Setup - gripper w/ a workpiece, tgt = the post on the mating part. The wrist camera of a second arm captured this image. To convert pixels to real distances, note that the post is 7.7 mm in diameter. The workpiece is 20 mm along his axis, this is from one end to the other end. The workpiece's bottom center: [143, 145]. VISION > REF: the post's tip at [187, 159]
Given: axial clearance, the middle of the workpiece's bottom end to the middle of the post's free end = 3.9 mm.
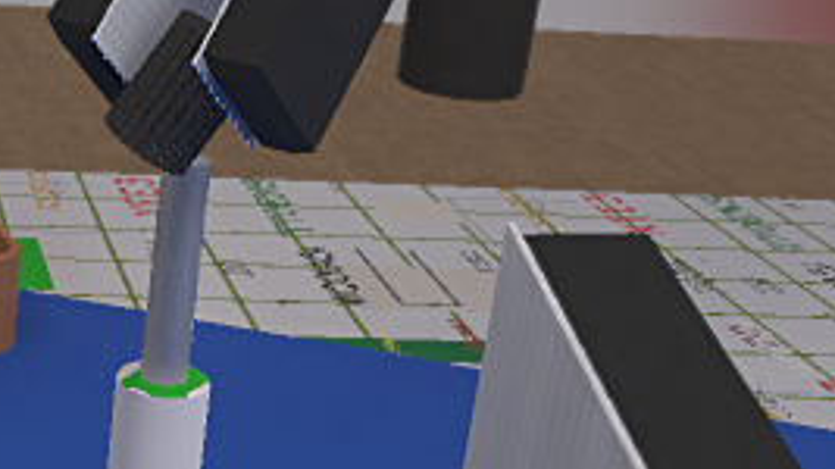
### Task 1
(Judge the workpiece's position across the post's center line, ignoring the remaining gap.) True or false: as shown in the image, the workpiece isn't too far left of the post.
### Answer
False

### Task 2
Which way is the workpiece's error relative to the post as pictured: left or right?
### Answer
Left

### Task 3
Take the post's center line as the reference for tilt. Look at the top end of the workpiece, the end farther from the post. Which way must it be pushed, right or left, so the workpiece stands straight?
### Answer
Left

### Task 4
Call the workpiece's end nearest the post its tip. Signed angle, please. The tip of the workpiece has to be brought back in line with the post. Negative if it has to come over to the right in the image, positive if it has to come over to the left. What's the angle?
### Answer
-31°

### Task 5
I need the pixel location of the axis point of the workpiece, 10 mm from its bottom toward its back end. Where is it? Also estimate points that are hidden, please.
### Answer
[183, 93]

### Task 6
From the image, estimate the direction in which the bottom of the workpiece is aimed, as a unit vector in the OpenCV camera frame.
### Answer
[-0.56, 0.74, 0.37]

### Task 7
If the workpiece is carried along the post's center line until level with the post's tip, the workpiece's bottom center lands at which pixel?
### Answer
[141, 170]

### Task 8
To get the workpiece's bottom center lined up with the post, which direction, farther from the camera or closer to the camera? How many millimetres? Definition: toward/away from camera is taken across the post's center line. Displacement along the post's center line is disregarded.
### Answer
farther, 8.7 mm

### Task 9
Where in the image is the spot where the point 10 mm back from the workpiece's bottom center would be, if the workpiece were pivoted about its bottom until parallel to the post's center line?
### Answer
[150, 80]
